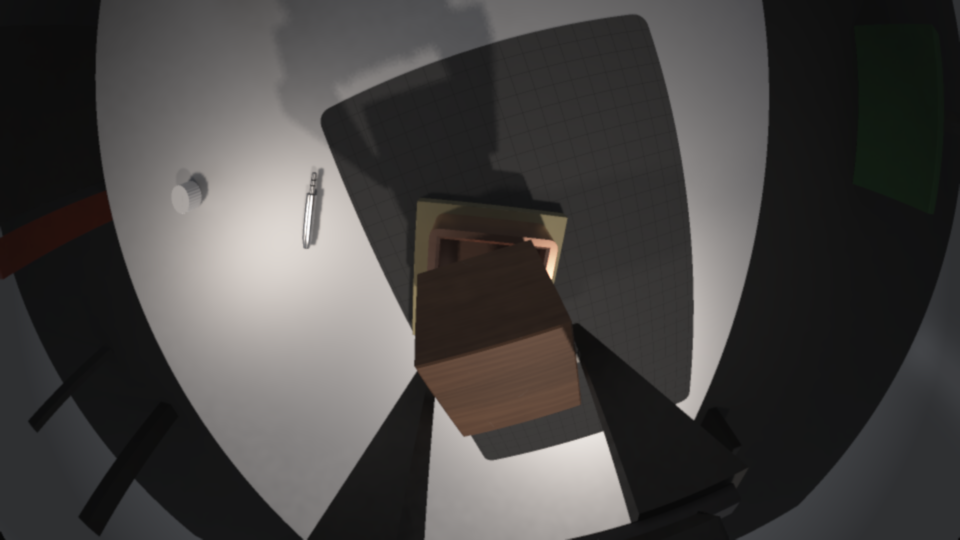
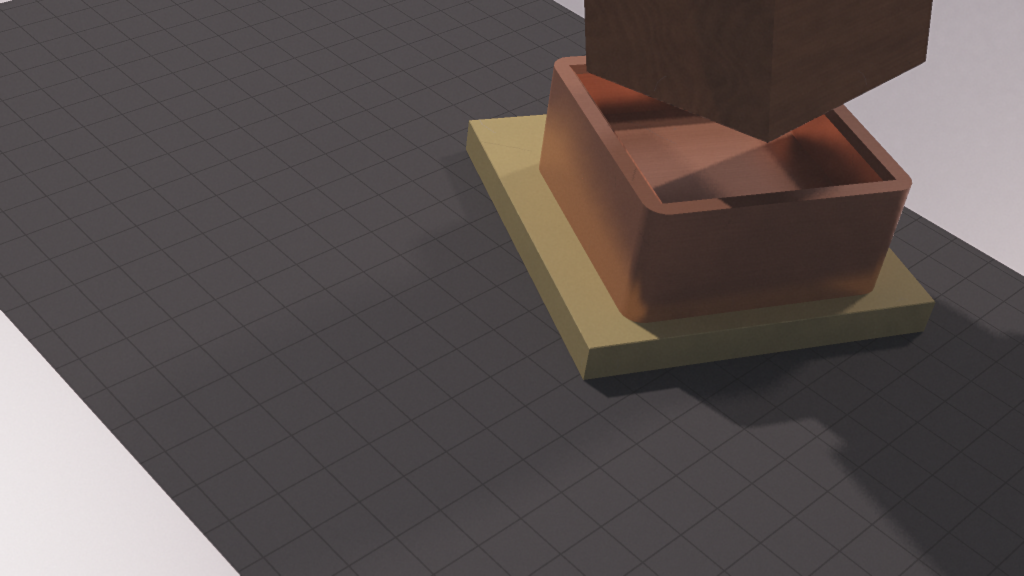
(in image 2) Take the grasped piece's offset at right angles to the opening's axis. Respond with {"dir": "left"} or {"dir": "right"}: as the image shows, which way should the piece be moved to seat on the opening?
{"dir": "left"}

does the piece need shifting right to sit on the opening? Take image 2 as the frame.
no

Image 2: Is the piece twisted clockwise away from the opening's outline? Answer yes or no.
No

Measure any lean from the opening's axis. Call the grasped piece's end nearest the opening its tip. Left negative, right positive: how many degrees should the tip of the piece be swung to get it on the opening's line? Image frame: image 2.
-11.2°

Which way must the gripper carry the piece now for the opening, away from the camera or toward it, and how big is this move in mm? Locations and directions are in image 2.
Away from the camera, 3.8 mm.

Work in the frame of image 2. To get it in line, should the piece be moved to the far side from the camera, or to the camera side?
To the far side from the camera, 3.8 mm.

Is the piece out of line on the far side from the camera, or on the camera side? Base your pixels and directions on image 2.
On the camera side, 3.8 mm.

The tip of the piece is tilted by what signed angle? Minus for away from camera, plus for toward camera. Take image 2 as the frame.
+3.6°

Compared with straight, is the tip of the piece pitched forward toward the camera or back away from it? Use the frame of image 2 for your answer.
The tip is pitched forward toward the camera.
